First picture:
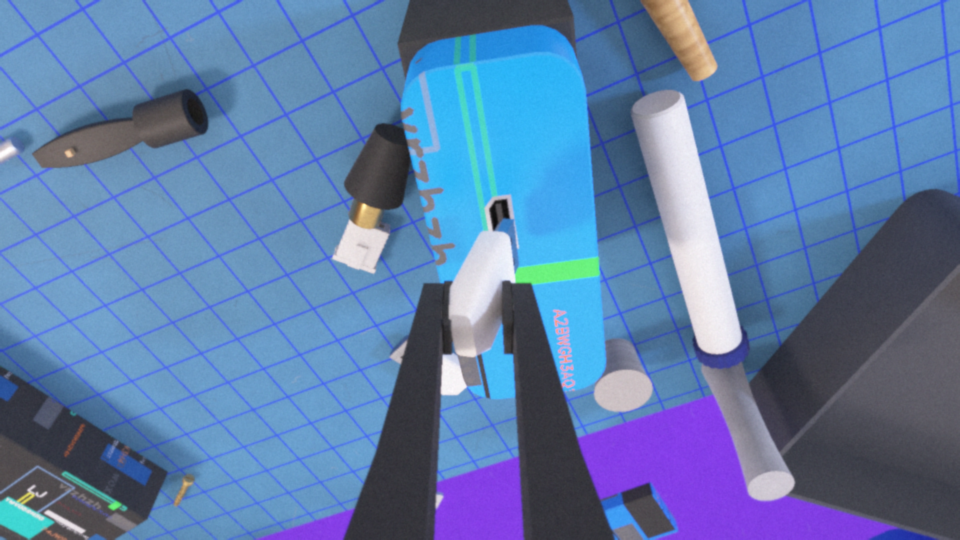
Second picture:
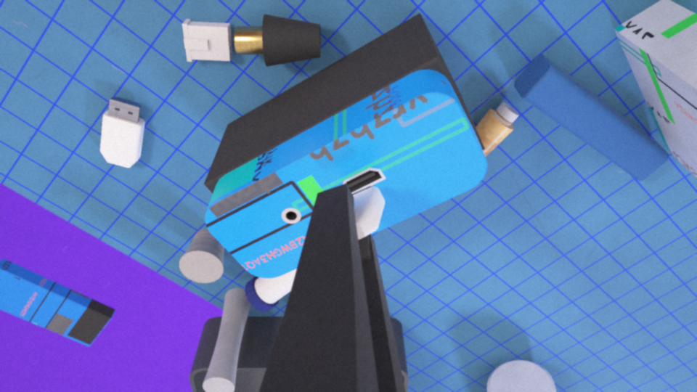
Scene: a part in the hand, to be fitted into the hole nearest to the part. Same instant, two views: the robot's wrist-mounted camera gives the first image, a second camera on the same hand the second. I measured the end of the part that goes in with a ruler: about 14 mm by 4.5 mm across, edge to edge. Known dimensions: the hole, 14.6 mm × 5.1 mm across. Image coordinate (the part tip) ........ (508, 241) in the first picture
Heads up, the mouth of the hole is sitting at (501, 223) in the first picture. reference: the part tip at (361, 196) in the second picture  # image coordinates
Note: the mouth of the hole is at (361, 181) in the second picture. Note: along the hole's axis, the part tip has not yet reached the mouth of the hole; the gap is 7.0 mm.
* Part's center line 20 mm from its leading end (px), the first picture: (485, 289)
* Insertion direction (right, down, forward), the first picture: [-0.01, -0.58, 0.82]
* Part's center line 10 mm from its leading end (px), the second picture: (357, 205)
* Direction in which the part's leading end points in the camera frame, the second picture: [0.16, -0.33, 0.93]
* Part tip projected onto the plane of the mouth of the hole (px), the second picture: (360, 185)
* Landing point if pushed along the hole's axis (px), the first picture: (507, 226)
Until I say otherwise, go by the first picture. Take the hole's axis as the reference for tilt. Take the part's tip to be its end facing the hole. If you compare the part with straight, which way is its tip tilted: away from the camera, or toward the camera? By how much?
Toward the camera, 2 degrees
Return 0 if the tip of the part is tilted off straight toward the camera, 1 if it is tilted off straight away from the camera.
0
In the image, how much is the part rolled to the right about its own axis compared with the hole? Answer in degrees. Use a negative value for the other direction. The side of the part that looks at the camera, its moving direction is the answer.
2
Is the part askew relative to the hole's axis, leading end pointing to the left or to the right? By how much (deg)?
Right, 18°
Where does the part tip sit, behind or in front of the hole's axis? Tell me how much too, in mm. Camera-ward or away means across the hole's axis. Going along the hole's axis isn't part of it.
Behind, 1.0 mm
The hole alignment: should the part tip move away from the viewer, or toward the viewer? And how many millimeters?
Toward, 1.0 mm
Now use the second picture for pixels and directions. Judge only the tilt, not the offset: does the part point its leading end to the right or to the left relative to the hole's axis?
Right
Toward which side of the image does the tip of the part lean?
Right
